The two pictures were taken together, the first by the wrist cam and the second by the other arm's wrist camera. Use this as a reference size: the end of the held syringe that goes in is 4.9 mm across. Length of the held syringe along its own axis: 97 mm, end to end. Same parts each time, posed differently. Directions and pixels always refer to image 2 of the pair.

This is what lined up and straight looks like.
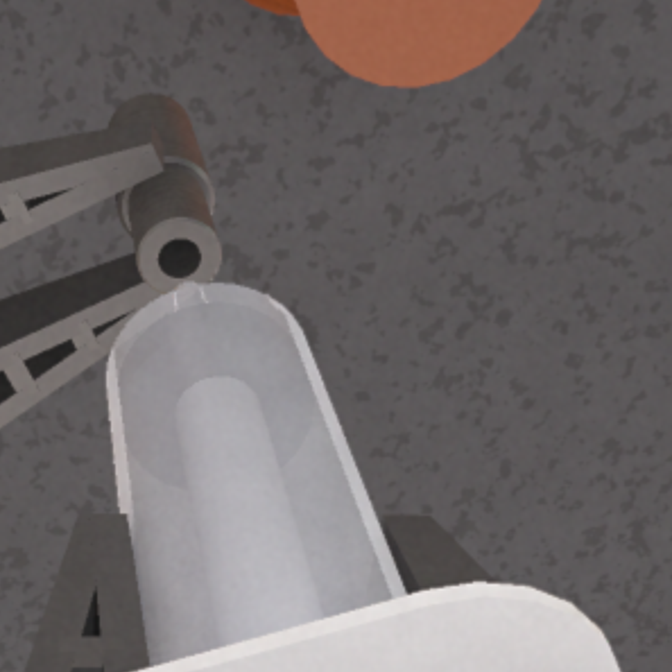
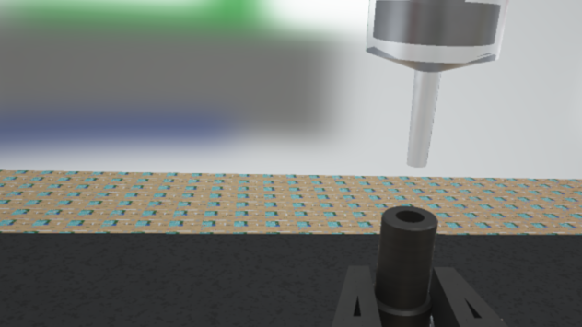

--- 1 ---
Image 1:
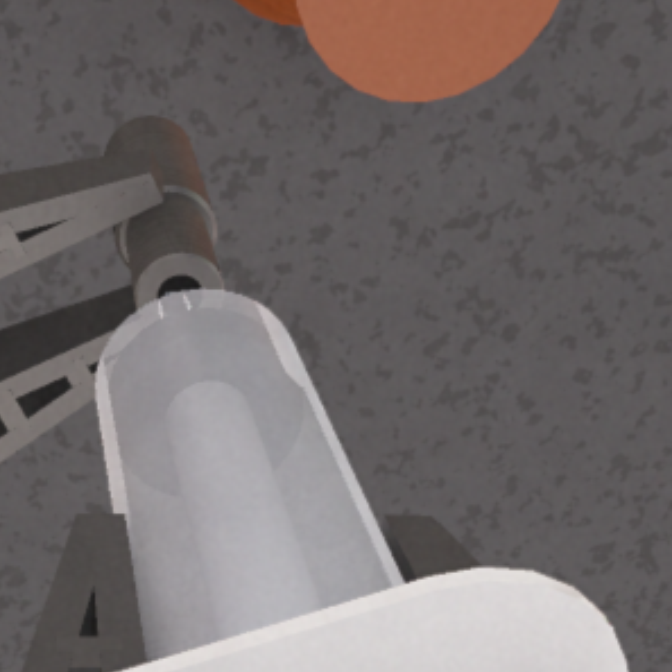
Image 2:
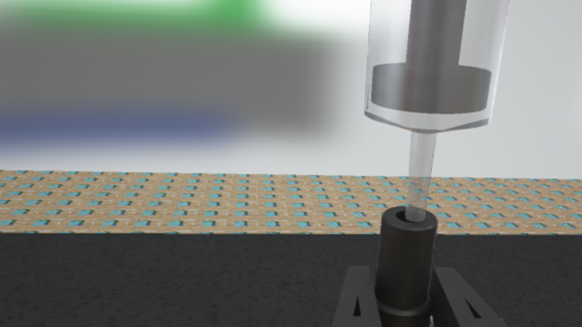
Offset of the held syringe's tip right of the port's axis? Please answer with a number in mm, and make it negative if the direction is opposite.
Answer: 1.0

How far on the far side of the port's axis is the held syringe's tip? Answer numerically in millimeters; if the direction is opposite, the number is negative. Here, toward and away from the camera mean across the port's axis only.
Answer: -1.0

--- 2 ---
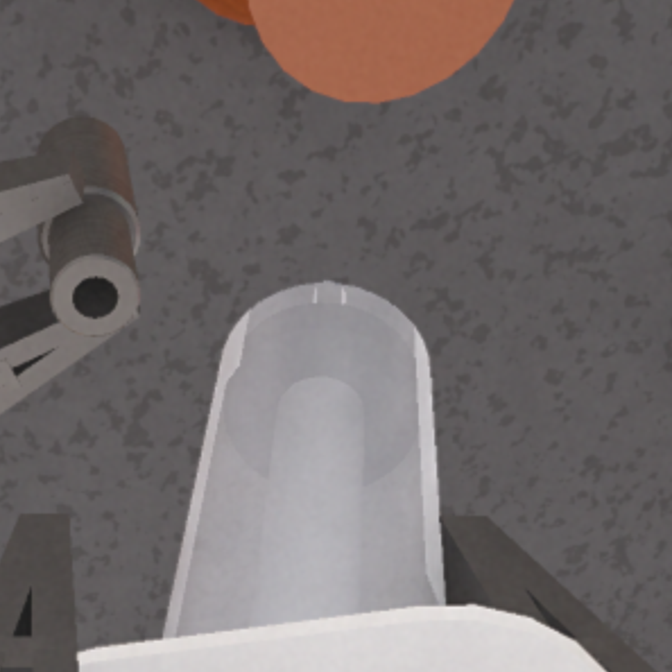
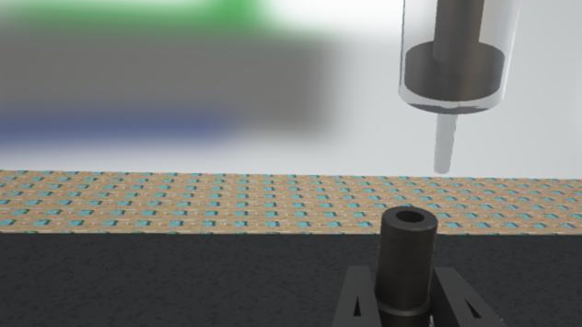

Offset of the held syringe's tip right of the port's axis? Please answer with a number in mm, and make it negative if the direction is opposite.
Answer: 5.5

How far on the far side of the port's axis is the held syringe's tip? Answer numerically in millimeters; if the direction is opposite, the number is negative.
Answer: 29.5

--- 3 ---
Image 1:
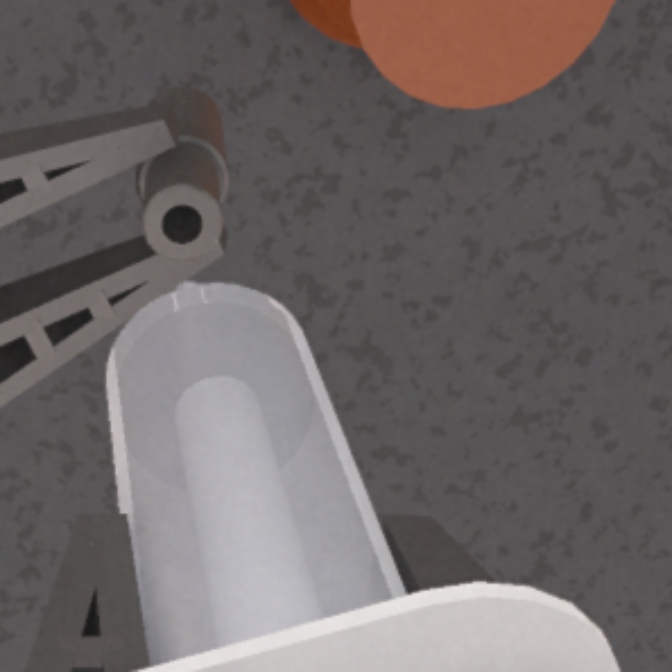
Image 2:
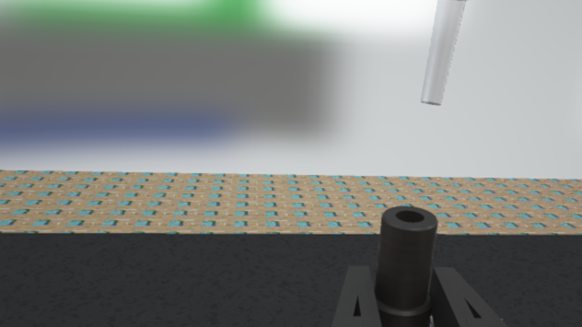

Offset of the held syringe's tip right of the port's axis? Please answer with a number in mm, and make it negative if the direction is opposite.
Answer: 1.2

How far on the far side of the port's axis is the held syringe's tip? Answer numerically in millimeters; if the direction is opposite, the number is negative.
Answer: 0.5
